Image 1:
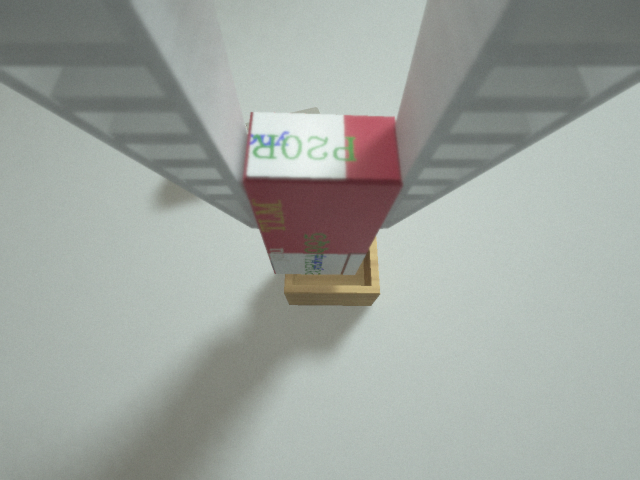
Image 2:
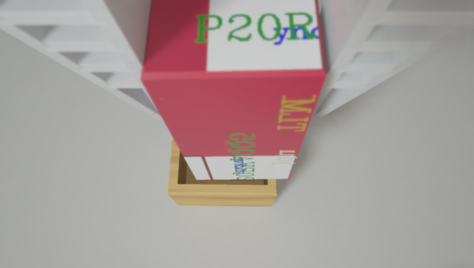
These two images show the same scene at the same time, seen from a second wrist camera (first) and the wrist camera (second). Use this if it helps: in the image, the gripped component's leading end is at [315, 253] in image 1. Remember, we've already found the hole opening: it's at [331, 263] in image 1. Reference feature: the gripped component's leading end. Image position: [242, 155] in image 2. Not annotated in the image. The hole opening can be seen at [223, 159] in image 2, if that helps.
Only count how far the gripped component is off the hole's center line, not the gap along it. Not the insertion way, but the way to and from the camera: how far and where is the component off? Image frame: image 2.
1.4 mm too close to the camera
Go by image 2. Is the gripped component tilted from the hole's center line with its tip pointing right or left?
right
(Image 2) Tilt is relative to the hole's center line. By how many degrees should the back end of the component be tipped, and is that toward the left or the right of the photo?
2°, toward the right.
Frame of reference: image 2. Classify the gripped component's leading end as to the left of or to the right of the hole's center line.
right
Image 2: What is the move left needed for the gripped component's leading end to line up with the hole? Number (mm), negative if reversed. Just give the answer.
+6.4
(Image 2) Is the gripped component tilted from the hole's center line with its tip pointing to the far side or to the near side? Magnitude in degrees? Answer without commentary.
1 degree to the near side
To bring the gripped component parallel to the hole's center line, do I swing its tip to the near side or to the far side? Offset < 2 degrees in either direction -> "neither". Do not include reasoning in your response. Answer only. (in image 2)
neither
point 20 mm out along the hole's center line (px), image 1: [334, 243]
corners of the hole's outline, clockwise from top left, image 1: [294, 242], [369, 243], [371, 285], [292, 285]
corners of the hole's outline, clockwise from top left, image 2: [181, 134], [266, 135], [267, 185], [177, 184]
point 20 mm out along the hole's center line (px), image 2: [220, 138]
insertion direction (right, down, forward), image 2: [0.00, 0.37, 0.93]
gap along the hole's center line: 7.7 mm
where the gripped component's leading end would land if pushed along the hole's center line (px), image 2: [242, 162]
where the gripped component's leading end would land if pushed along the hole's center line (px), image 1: [315, 260]
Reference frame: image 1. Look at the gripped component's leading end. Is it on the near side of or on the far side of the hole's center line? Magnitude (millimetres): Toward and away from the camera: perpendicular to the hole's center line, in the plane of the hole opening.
0.9 mm to the far side
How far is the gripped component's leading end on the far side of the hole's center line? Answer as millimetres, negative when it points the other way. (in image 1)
+0.9
